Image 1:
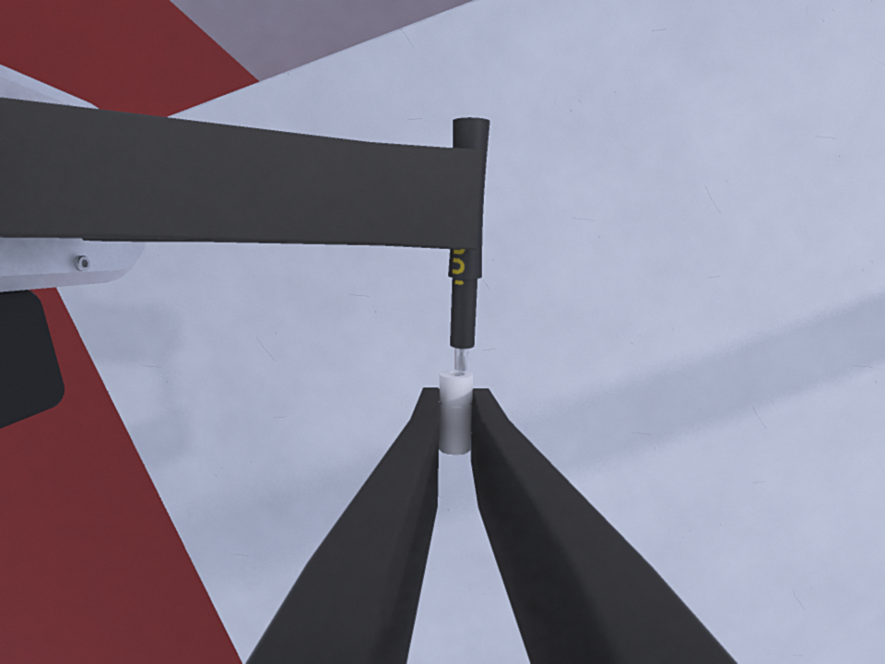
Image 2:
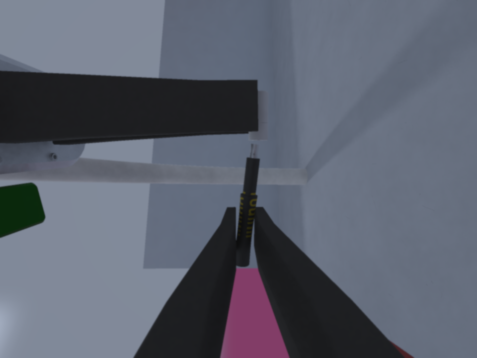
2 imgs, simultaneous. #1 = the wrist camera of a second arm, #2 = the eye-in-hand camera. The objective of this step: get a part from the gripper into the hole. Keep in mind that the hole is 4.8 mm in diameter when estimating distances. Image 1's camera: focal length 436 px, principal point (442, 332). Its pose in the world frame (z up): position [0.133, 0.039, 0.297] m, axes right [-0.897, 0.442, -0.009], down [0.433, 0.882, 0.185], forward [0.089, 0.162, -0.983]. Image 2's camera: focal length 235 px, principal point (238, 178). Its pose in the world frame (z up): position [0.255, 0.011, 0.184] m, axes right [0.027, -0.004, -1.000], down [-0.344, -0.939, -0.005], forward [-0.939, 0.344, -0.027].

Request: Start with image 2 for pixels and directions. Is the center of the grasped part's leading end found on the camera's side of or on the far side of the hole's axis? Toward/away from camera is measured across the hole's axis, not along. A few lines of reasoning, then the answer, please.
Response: Image 2: leading end at (254, 144), hole at (258, 140)
Image 1: leading end at (461, 368), hole at (456, 373)
Let g be the gap along the axis, d the offset away from image 2's camera, and s the offset to the right in image 2
s ≈ -1.7 mm
In image 2 it looks 2.0 mm out along the axis: 1.0 g + 0.04 d = 2.0
In image 1 it looks 1.4 mm across the axis (right is positive): 0.99 d - 0.13 s = 1.4
Solving: g = 2.0 mm, d = 1.2 mm
So: Far side
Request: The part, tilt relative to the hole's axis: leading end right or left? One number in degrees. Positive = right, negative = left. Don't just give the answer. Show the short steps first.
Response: Leading end at (254, 144)
50 mm back along its center line: (244, 234)
If it were straight, that would be at (254, 235)
The difference has a component of 9.8 px left
At about 1.8 px/mm, that's 9.8 / 1.8 = 5.4 mm
Its back end leans asin(5.4 / 50) = 6° that way, so its leading end points right
So: 6
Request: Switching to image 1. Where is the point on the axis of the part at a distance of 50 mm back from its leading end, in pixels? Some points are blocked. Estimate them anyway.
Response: (468, 191)
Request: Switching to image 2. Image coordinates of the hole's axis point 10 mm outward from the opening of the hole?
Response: (258, 159)
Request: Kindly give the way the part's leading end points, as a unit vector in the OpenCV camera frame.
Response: [0.11, -0.99, -0.13]
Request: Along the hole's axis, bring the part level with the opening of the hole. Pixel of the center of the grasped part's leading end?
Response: (254, 140)
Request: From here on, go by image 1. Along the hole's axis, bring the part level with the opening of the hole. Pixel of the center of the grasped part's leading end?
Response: (461, 375)
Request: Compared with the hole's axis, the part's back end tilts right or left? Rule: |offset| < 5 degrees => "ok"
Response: ok
